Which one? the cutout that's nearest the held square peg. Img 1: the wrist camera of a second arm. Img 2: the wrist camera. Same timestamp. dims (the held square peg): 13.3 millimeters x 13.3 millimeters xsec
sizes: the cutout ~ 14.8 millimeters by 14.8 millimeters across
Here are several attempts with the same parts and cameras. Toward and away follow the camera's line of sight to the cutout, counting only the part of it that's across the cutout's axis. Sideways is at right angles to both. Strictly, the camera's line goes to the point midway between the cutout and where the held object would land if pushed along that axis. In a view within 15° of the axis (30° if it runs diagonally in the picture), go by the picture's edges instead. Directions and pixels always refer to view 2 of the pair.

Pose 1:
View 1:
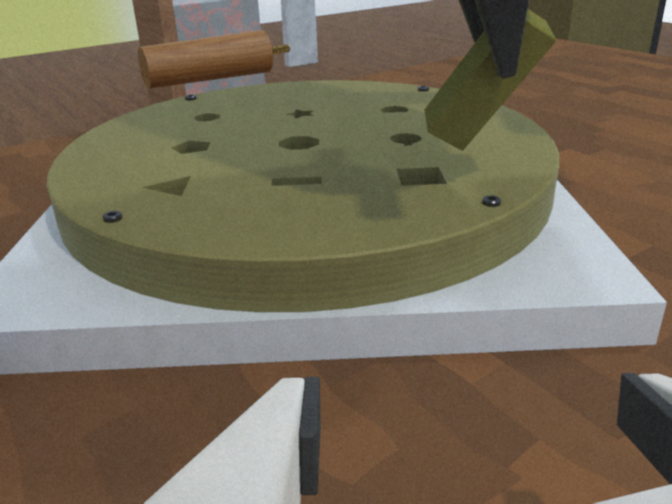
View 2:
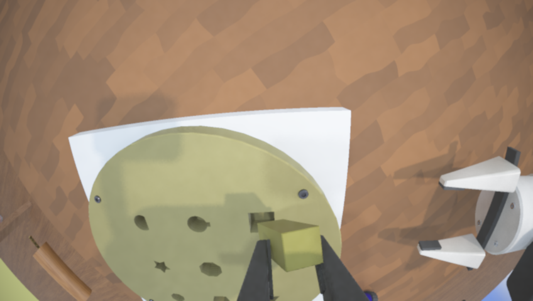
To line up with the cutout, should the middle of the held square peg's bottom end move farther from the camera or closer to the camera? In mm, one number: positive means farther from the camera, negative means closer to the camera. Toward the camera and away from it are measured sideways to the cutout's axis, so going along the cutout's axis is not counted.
5.7
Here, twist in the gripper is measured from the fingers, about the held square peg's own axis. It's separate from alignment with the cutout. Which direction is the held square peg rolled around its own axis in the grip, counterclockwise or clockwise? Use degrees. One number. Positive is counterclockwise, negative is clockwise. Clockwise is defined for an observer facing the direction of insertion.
3.8
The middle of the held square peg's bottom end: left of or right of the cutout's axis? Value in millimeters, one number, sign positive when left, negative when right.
-5.1

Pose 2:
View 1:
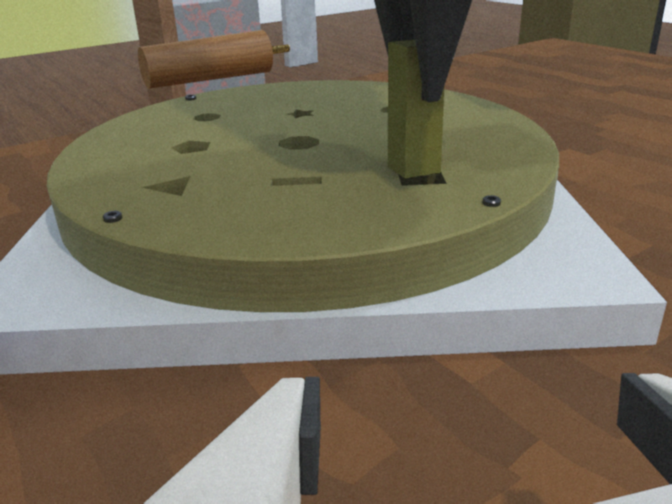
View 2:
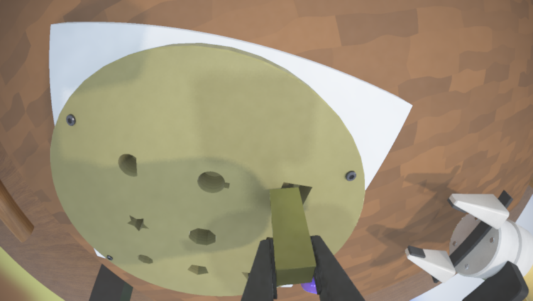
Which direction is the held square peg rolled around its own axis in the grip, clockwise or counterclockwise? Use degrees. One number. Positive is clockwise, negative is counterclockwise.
0.0
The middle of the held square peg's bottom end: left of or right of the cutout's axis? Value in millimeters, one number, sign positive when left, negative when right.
4.4

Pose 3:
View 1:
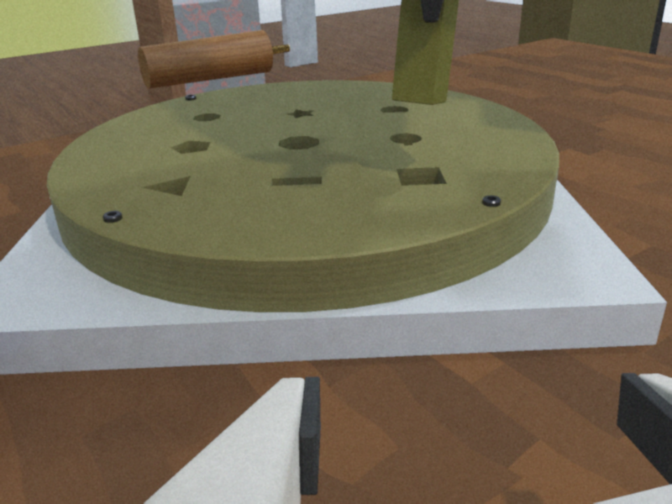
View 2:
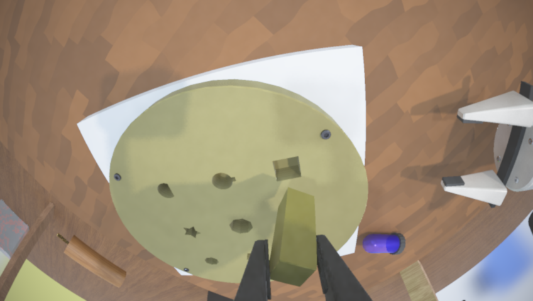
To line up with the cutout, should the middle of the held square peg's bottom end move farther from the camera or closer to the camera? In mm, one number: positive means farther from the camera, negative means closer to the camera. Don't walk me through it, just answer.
-1.5
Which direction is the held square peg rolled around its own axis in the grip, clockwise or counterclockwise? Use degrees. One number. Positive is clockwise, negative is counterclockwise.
21.5
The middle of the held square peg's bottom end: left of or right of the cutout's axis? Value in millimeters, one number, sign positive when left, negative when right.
-0.9

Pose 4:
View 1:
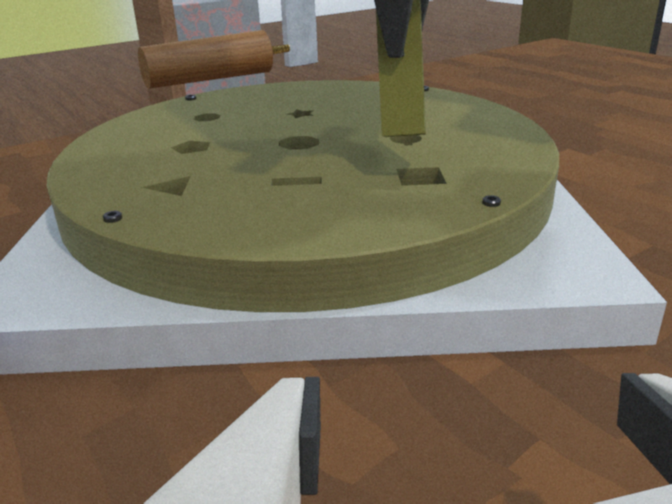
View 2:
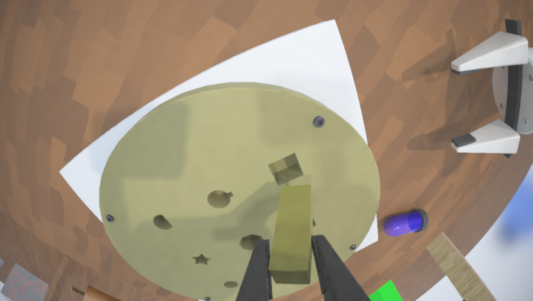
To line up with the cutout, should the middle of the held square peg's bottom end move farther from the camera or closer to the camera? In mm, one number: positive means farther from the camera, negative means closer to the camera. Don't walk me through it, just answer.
-5.8
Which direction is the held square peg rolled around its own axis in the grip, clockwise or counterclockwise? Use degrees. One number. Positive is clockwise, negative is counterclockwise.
-9.8
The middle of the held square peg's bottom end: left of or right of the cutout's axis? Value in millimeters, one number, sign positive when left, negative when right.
-0.3

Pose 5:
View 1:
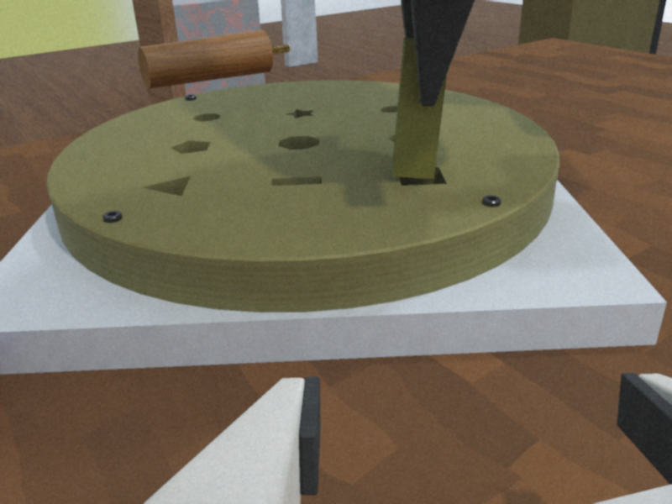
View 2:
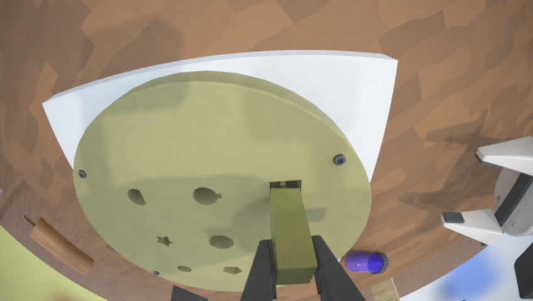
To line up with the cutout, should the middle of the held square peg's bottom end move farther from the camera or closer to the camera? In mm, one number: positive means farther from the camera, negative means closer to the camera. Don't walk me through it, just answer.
-2.6
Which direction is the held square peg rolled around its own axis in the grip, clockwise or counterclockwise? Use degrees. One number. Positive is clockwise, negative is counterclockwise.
6.0
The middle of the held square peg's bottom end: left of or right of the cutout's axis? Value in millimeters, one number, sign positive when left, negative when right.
1.2

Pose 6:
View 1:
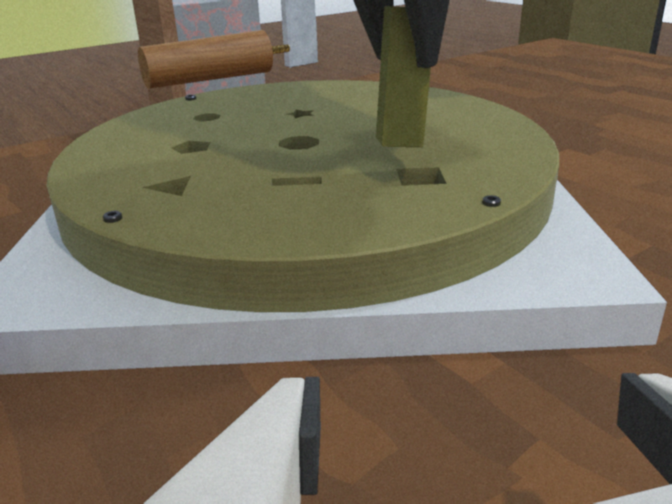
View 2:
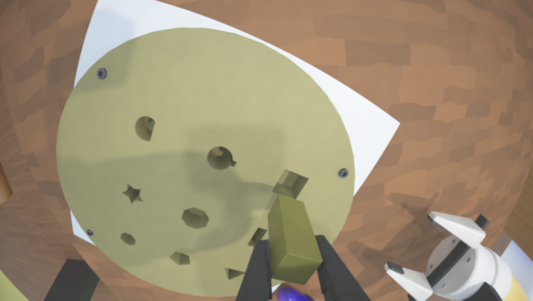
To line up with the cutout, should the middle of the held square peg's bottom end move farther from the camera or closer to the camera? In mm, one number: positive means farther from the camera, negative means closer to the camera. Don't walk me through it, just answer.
-4.6
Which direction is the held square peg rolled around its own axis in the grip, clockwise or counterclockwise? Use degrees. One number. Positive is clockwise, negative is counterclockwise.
25.4
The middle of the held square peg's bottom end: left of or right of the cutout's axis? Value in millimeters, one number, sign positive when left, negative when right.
6.0
